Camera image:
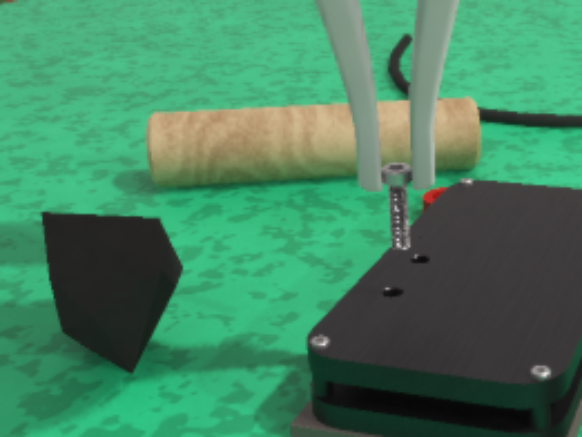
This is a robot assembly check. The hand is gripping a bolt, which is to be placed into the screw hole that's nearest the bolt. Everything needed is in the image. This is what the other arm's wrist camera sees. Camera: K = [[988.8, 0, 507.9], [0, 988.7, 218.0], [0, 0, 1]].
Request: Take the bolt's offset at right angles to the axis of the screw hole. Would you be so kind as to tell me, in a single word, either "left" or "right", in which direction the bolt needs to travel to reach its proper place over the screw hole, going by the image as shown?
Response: left
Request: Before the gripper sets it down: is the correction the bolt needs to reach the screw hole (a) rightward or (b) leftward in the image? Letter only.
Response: b
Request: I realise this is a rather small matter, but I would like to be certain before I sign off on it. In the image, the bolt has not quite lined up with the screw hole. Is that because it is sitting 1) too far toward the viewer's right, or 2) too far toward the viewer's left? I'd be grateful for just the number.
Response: 1
